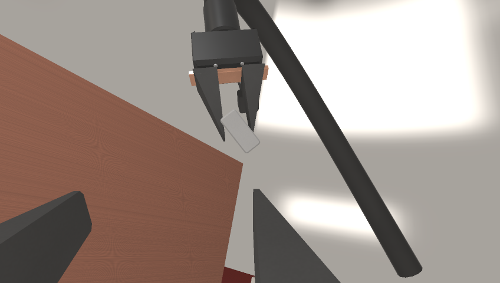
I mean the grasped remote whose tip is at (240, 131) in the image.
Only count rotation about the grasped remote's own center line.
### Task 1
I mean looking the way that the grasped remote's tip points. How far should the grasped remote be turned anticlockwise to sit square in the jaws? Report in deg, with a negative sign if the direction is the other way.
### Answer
32
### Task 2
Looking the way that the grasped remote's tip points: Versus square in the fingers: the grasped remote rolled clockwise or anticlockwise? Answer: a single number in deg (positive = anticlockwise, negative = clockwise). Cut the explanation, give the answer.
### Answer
-32
